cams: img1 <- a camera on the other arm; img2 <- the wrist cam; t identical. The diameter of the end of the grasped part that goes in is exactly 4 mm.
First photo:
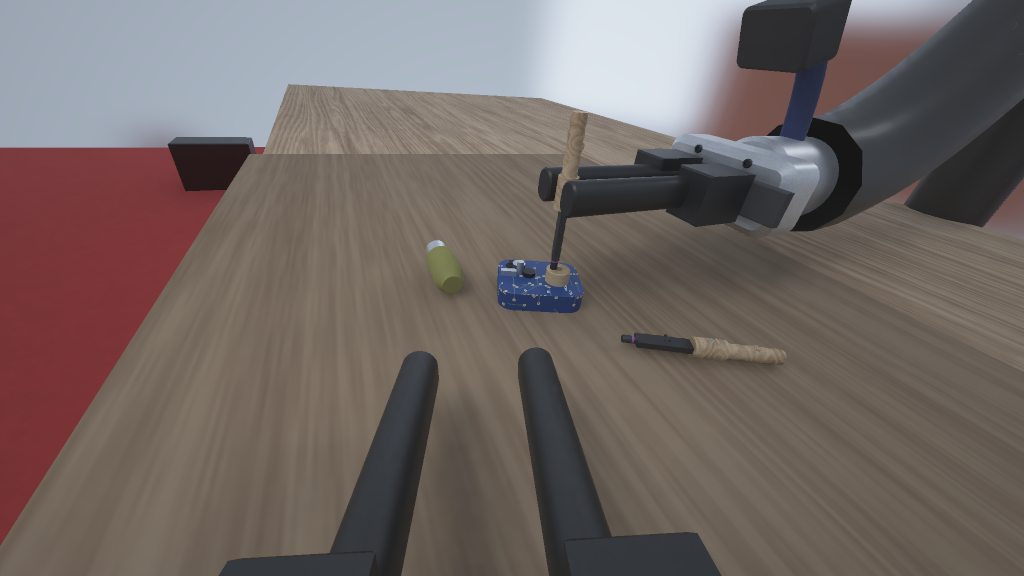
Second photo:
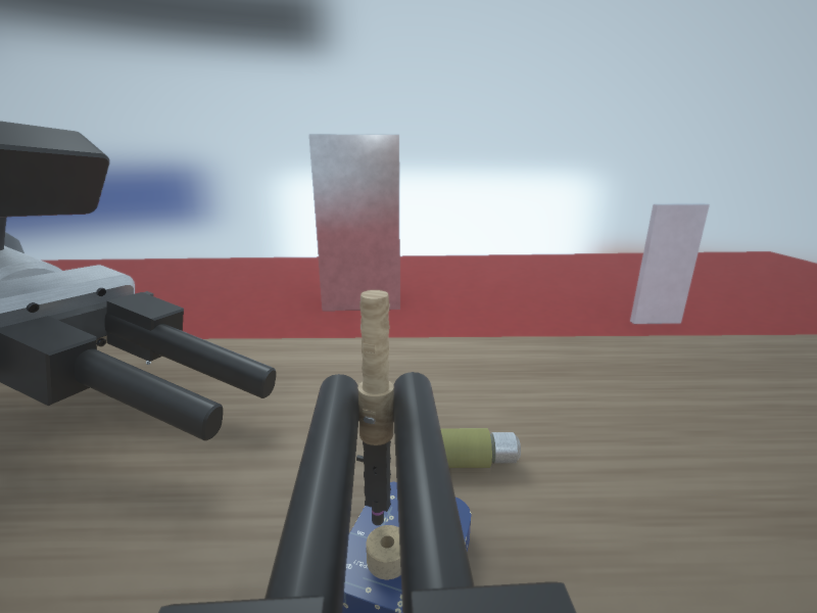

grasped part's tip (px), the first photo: (553, 268)
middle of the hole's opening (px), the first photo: (558, 268)
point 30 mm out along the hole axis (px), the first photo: (567, 220)
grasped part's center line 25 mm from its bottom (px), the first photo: (560, 226)
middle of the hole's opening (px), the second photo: (387, 541)
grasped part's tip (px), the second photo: (377, 520)
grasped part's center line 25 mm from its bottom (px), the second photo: (377, 460)
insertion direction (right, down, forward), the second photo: [0.00, 0.94, 0.34]
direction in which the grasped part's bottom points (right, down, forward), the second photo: [-0.01, 0.94, 0.34]
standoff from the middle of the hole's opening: 3 mm
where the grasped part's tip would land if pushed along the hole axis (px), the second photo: (378, 527)
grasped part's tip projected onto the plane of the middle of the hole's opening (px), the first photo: (552, 272)
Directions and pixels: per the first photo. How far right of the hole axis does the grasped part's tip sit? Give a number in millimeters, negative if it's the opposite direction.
-3
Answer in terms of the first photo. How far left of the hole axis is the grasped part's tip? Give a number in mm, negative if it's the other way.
3
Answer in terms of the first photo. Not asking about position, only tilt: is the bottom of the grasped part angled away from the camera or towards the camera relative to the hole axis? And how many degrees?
1° towards
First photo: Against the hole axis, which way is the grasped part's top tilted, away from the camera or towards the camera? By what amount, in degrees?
1° away
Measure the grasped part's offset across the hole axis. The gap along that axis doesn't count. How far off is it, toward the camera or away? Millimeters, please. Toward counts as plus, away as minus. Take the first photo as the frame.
+6 mm
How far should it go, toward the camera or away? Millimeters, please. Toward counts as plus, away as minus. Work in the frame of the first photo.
-6 mm
